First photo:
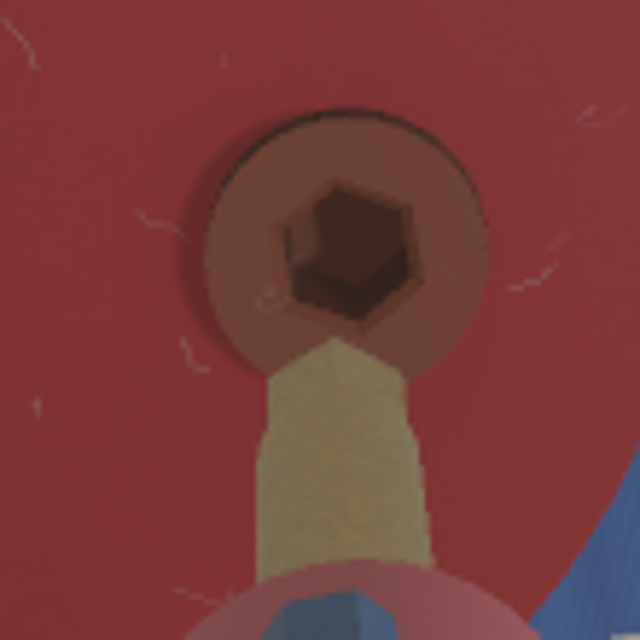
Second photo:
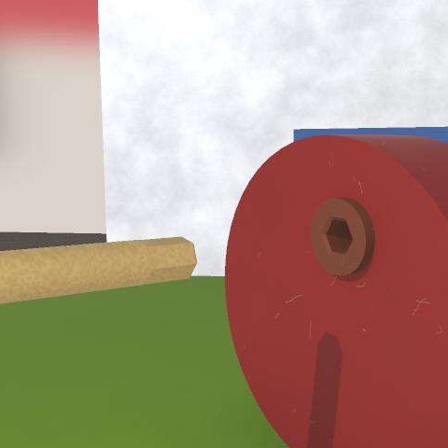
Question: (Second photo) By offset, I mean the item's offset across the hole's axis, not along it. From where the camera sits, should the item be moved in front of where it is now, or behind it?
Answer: in front

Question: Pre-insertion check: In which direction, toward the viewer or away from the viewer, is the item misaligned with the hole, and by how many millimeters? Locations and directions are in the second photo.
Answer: Away from the viewer, 1.3 mm

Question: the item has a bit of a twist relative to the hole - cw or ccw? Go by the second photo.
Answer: cw

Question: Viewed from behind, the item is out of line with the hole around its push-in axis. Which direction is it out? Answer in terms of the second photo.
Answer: Clockwise
